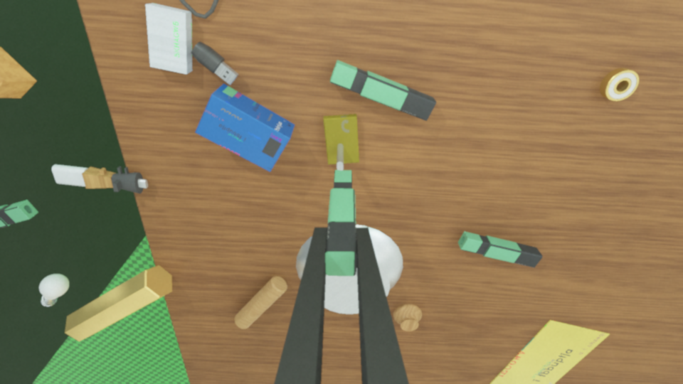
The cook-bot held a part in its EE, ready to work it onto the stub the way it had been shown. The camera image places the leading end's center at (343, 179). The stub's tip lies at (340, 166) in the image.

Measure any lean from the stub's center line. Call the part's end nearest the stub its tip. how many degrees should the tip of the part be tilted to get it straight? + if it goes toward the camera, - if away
-2°

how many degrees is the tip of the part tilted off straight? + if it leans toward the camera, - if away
+2°

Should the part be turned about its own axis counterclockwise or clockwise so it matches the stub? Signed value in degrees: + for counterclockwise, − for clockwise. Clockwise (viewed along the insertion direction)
+4

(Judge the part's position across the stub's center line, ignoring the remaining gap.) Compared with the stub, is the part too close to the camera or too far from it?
Too close

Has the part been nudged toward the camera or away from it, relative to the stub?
Toward it

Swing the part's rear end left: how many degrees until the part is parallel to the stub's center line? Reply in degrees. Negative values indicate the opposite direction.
-1

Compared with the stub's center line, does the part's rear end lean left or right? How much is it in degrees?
left, 1°

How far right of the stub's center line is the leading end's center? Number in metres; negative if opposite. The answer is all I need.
+0.0021

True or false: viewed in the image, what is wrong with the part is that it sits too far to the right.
True
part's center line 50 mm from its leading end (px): (341, 234)
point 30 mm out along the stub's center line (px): (339, 190)
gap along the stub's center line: 0.0224 m
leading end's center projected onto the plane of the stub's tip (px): (343, 162)
